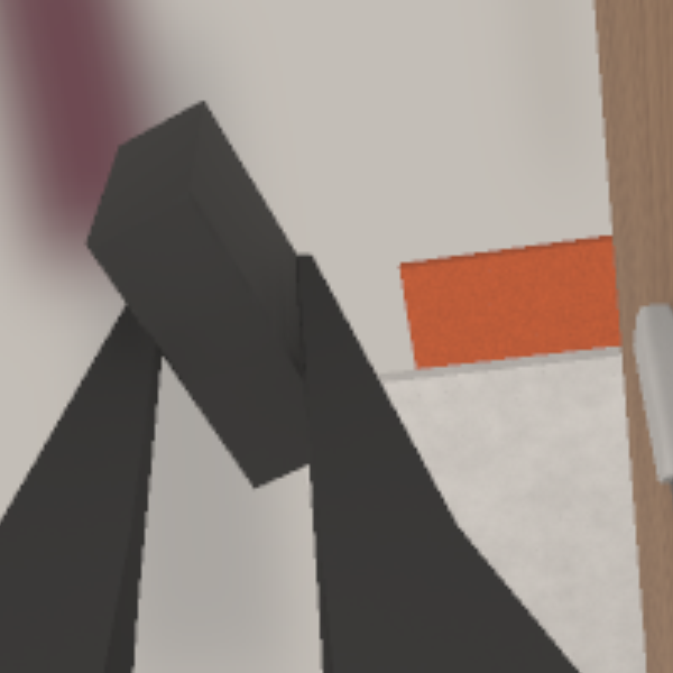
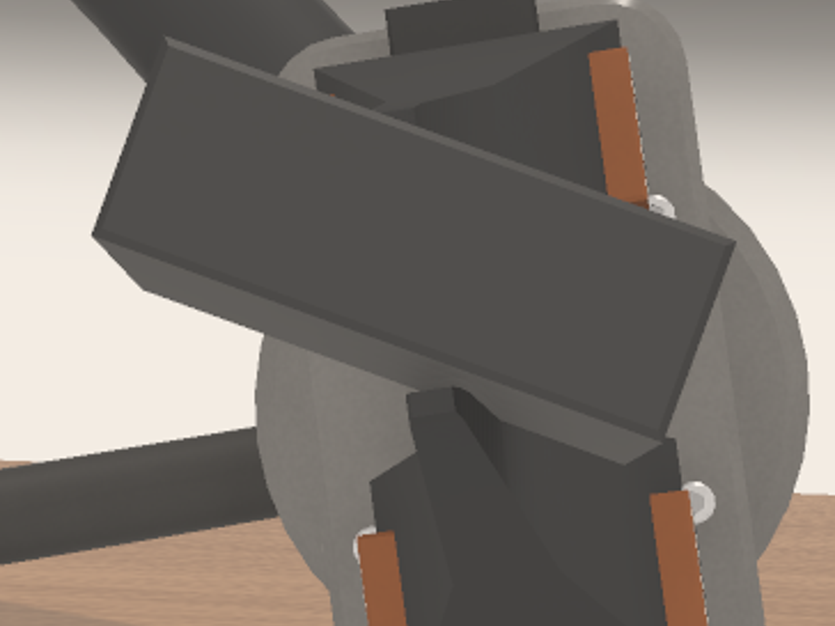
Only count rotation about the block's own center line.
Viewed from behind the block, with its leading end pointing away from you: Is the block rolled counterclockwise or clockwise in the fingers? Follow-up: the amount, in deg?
27.9° counterclockwise

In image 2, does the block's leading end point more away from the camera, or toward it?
toward

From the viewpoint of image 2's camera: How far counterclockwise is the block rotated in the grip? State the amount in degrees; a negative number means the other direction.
-27.9

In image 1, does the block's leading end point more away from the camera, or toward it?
away

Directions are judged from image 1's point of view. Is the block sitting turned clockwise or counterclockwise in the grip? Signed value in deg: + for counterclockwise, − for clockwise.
+27.9

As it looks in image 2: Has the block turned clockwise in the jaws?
yes
